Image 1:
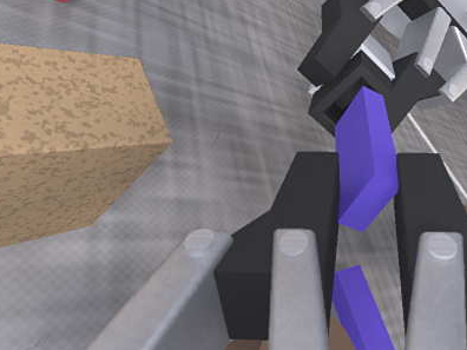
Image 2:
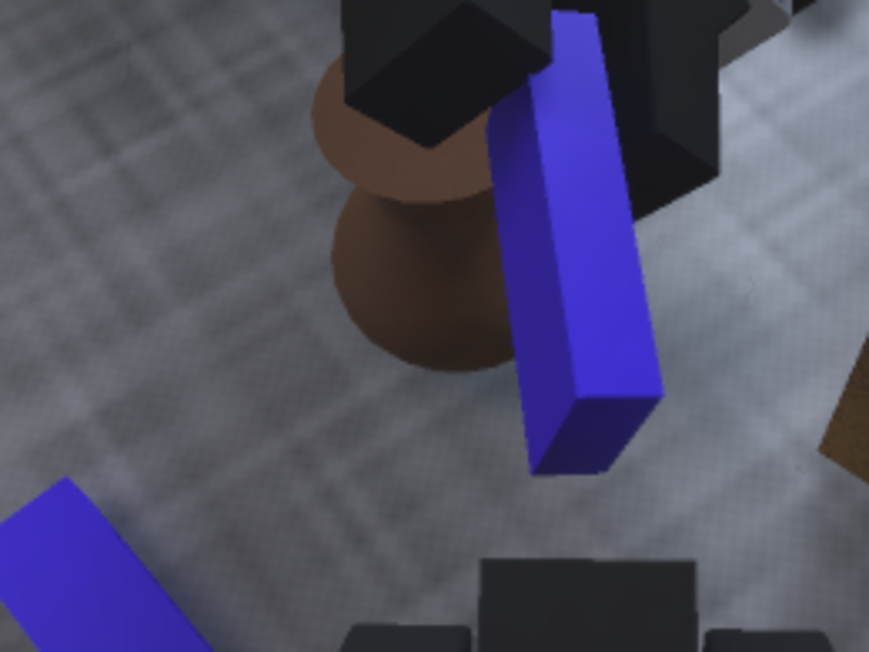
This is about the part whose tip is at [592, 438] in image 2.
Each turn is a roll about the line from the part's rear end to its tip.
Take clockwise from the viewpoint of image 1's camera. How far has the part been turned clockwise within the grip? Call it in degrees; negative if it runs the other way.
+31.4
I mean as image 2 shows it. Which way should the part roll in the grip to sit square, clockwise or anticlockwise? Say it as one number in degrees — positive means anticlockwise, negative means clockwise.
-31.4
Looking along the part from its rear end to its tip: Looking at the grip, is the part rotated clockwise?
Yes
